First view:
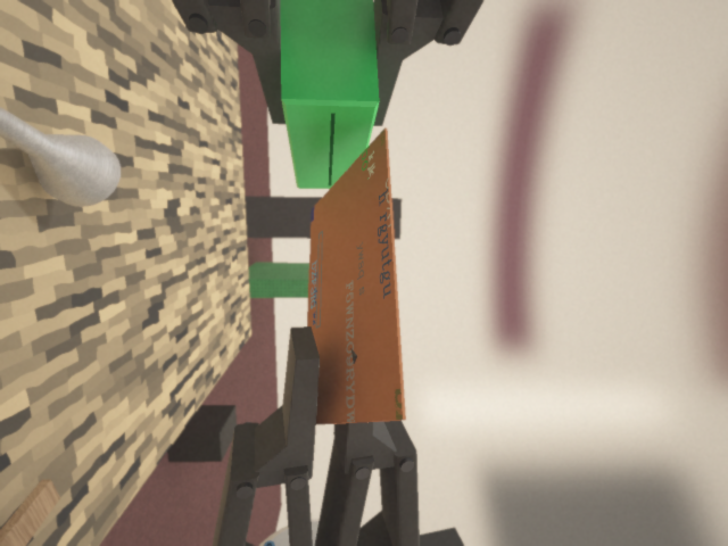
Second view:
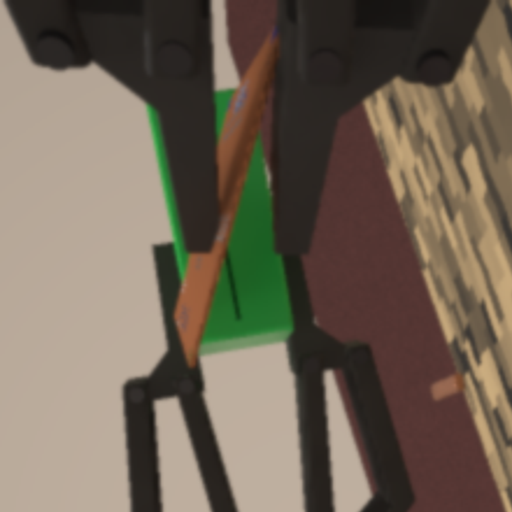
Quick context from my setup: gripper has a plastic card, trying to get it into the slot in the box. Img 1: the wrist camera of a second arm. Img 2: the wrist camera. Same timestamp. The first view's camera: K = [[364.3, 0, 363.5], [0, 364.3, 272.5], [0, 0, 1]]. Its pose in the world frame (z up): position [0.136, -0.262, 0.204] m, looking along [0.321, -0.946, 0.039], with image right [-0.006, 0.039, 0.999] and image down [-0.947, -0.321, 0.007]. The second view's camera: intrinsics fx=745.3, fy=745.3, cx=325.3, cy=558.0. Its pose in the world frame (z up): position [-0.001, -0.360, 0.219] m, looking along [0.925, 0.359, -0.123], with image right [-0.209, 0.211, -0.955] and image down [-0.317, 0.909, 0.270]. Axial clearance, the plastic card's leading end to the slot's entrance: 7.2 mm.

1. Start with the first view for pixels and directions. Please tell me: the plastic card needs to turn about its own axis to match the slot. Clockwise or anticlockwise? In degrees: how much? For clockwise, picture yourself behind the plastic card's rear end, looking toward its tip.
27° anticlockwise
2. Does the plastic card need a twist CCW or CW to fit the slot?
It needs a 27° twist CCW.
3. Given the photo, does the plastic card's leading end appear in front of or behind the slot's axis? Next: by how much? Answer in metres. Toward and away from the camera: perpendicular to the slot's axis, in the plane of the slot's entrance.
0.000 m
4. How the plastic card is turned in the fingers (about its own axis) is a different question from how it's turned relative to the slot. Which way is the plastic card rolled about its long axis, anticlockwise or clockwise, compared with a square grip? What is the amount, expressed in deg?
18° clockwise
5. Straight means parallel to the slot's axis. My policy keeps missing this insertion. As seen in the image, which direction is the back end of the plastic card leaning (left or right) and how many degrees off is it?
Left, 2 degrees
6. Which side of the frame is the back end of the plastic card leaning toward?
Left
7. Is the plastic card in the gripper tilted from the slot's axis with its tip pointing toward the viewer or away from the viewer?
Away
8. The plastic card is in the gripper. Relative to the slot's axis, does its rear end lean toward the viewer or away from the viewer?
Toward
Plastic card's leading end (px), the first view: (343, 174)
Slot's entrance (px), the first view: (331, 156)
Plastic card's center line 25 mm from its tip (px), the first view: (343, 233)
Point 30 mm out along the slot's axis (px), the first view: (333, 233)
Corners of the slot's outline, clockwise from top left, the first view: (330, 115), (335, 115), (331, 185), (328, 185)
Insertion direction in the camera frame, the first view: [-0.05, -0.98, 0.17]
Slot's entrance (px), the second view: (219, 217)
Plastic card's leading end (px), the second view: (202, 213)
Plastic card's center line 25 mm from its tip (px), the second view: (209, 210)
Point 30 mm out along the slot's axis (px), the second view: (218, 183)
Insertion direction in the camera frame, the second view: [-0.13, -0.18, 0.97]
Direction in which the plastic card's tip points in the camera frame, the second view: [-0.21, -0.39, 0.90]
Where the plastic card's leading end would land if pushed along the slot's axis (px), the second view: (203, 220)
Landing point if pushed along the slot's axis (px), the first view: (343, 156)
